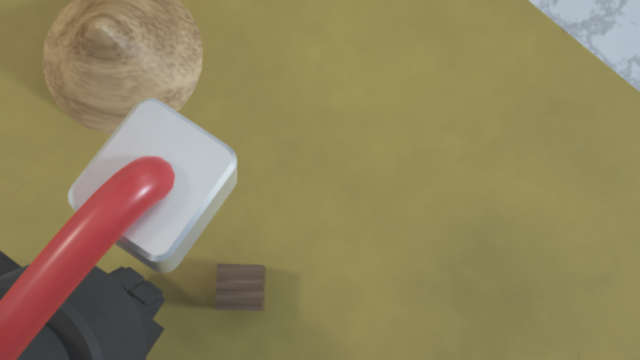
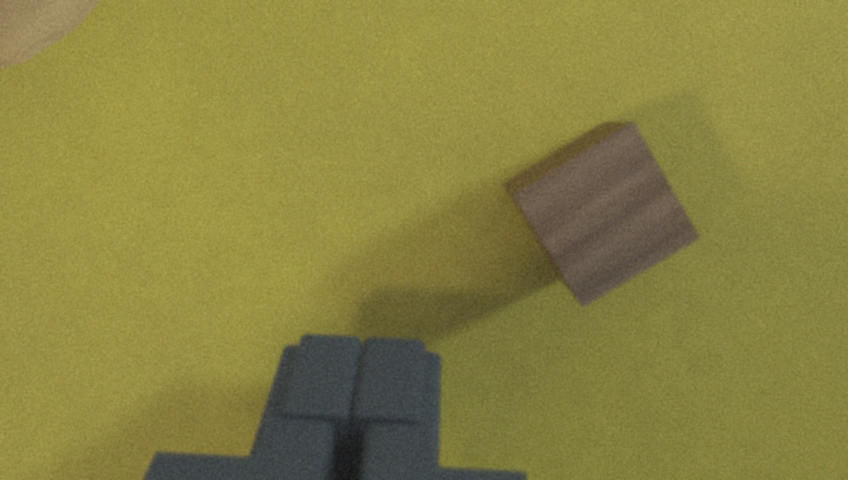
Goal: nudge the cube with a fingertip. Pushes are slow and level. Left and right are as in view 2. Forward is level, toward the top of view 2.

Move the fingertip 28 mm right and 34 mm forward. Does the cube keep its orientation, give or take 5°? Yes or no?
No
